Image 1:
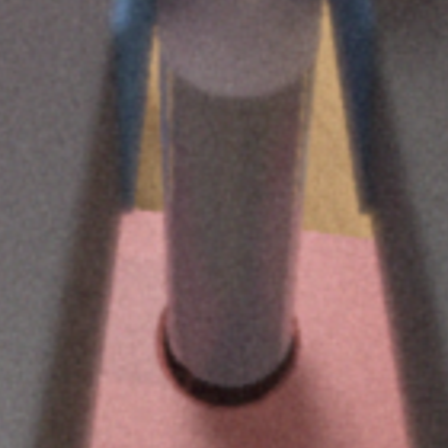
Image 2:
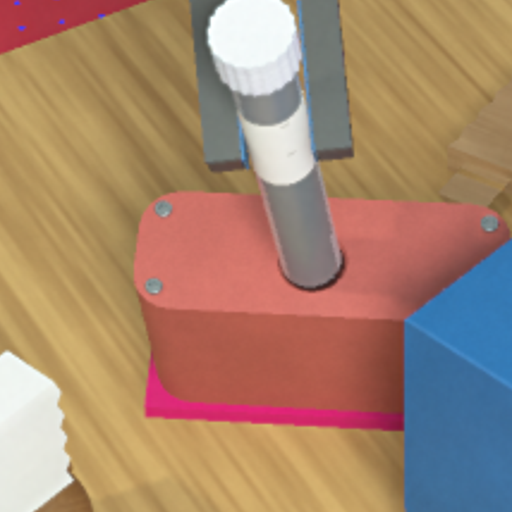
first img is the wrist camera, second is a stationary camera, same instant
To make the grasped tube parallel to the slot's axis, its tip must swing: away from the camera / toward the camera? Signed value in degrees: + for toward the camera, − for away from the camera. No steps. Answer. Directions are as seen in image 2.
0.9

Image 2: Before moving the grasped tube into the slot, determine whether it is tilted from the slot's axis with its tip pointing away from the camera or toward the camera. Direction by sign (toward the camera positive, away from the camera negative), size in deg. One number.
-0.9

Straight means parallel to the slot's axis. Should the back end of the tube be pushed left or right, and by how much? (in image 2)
Right, 3.6°

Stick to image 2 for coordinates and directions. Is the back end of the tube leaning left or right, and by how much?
Left, 3.6°
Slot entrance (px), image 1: (227, 336)
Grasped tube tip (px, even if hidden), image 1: (229, 327)
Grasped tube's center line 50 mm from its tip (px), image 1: (238, 42)
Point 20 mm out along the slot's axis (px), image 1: (218, 243)
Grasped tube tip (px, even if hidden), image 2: (311, 261)
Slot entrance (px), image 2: (312, 261)
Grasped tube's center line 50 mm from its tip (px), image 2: (285, 159)
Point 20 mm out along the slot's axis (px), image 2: (307, 220)
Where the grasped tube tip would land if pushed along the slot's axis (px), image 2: (311, 263)
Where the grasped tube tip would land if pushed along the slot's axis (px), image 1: (229, 332)
